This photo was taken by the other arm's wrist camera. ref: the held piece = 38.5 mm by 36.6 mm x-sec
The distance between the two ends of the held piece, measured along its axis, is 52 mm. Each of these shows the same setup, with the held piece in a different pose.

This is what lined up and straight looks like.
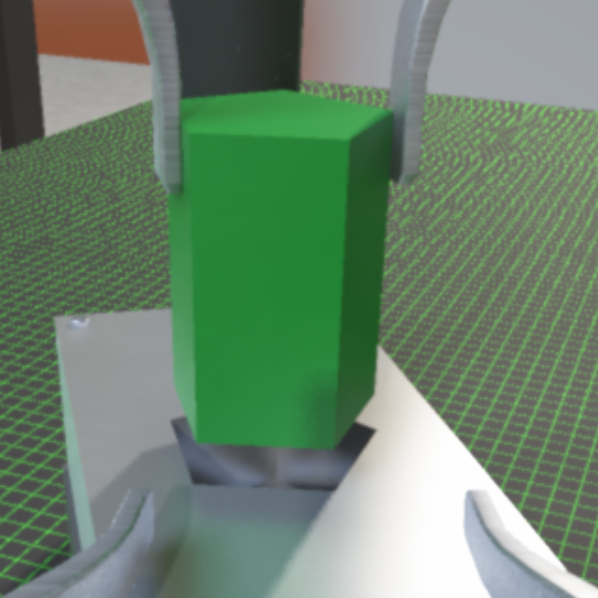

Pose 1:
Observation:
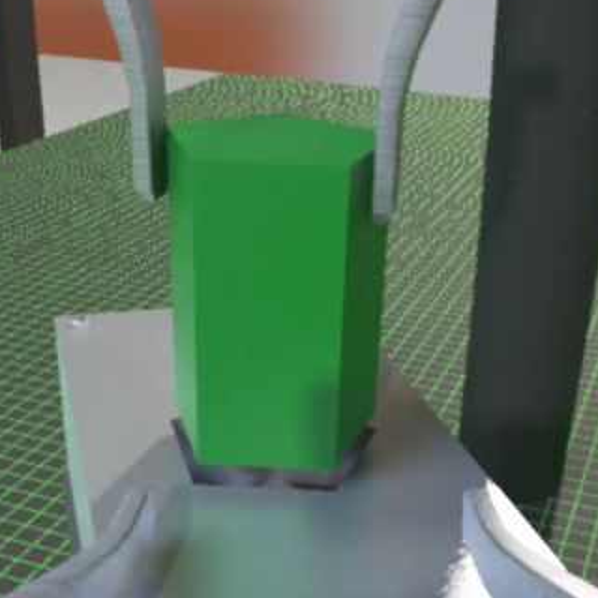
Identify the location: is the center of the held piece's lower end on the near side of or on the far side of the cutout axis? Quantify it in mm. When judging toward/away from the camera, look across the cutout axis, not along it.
1 mm to the near side
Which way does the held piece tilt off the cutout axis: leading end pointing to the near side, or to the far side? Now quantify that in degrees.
0°
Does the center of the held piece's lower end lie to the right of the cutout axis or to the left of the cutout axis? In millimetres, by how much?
0 mm
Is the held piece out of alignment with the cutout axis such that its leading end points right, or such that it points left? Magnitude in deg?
0°
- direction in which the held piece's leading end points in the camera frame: [-0.03, 0.87, 0.50]
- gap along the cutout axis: 4 mm

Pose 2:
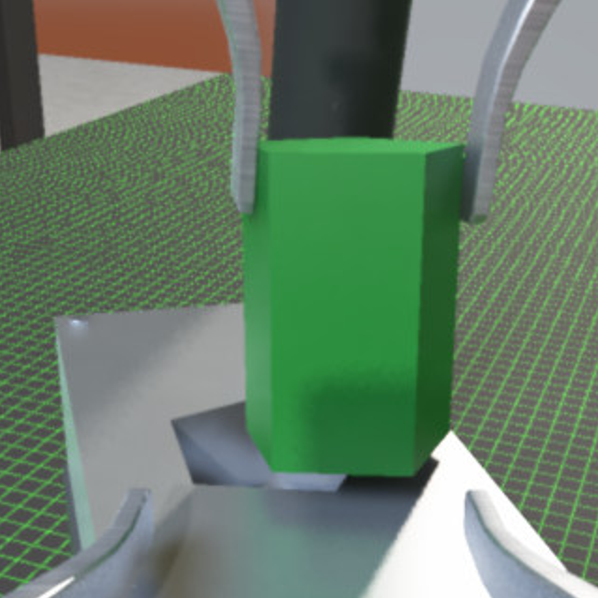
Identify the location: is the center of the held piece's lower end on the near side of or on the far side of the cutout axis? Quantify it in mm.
5 mm to the near side
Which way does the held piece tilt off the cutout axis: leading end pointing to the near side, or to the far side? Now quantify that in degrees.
9° to the near side
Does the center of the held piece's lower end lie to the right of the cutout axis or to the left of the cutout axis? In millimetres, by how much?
14 mm right
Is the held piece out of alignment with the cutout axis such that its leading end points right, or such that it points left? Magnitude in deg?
2° right
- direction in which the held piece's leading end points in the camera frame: [0.00, 0.94, 0.35]
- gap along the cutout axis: 3 mm

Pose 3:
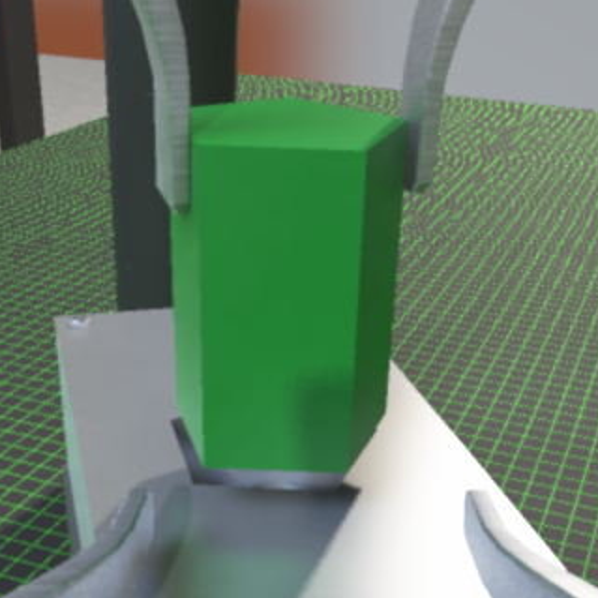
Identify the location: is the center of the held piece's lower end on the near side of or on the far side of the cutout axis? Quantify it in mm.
9 mm to the near side
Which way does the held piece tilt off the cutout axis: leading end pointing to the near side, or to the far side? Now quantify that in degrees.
0°
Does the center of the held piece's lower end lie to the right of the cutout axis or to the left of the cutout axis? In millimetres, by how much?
2 mm right
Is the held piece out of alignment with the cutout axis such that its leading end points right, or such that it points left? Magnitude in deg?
0°
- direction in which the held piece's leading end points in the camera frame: [-0.03, 0.87, 0.49]
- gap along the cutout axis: 8 mm

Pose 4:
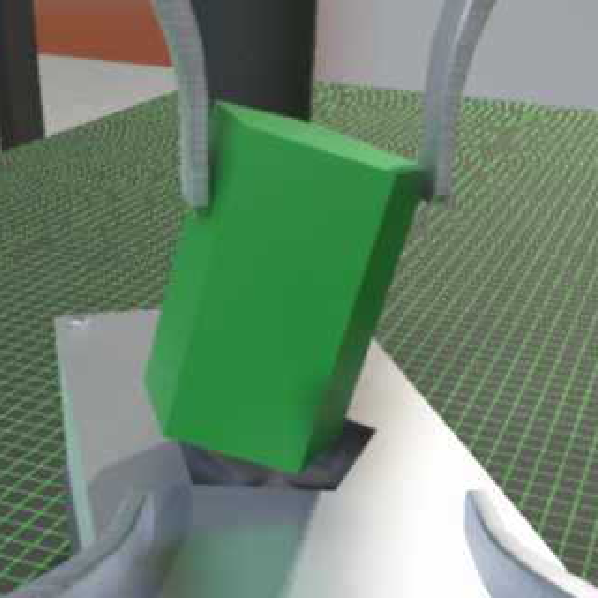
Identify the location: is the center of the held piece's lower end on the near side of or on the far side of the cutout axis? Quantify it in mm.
3 mm to the near side
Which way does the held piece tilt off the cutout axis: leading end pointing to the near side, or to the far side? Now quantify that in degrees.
6° to the near side
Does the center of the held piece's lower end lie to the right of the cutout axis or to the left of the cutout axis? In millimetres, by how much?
6 mm left
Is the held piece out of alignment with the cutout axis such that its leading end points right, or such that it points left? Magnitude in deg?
15° left
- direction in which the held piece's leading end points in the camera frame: [-0.29, 0.88, 0.38]
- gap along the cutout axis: 6 mm
